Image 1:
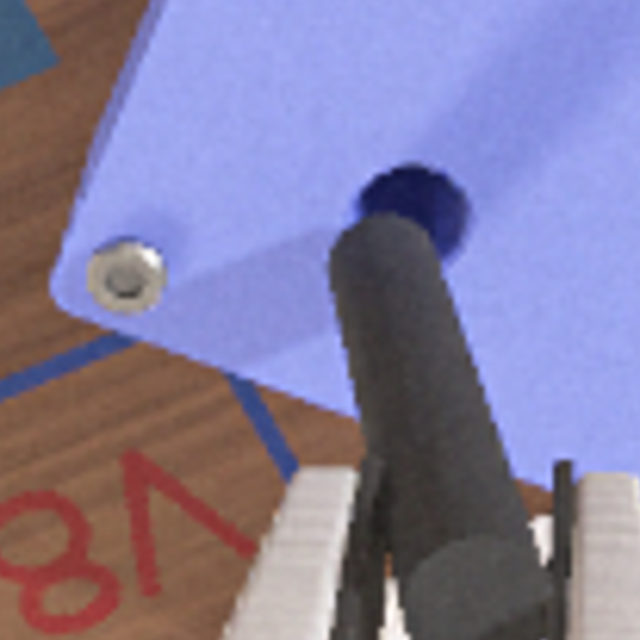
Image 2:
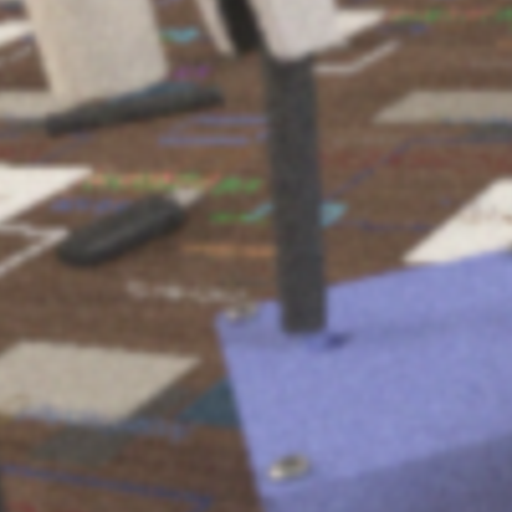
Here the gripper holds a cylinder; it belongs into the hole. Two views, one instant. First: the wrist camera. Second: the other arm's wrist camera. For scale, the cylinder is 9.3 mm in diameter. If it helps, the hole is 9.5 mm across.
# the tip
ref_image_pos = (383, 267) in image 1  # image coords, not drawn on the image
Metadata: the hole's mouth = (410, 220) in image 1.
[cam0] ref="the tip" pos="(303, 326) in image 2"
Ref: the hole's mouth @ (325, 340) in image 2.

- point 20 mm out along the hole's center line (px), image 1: (408, 320)
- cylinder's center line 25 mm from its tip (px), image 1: (410, 363)
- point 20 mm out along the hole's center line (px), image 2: (304, 243)
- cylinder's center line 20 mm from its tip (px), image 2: (298, 227)
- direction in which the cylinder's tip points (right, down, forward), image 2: [-0.02, 0.87, 0.49]
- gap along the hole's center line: 3.5 mm
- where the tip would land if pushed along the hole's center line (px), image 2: (307, 342)
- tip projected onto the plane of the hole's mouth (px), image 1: (383, 250)

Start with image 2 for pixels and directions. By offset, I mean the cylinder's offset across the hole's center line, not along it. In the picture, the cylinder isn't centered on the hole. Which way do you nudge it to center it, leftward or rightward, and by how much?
Rightward, 3.5 mm

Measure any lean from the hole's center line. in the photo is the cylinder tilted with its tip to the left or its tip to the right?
left

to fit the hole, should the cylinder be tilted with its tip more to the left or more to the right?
right

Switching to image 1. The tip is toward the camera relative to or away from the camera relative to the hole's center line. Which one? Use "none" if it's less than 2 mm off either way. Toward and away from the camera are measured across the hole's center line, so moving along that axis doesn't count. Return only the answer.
away

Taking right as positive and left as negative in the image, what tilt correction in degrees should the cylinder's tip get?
5°
